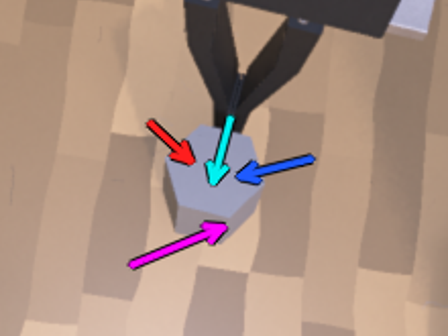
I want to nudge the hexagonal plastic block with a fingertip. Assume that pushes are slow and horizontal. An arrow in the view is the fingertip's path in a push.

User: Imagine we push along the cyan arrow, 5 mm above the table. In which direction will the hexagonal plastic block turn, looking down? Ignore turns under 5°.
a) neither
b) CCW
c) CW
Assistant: a
